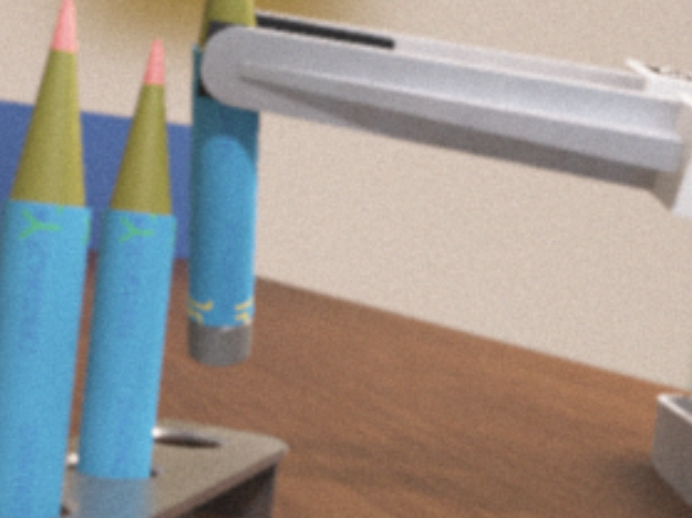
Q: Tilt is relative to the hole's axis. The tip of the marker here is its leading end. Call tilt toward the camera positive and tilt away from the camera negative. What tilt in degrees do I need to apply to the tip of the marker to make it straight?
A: +19.3°

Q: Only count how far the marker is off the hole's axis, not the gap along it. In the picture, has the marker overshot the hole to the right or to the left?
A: It has overshot to the right.

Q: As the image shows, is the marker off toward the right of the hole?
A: Yes

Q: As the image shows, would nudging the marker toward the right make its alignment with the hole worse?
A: Yes

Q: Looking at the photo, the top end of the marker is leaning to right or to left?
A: left

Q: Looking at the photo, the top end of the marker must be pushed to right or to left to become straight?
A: right

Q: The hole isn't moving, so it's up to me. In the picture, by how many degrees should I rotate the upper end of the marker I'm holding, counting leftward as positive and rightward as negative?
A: -4.3°
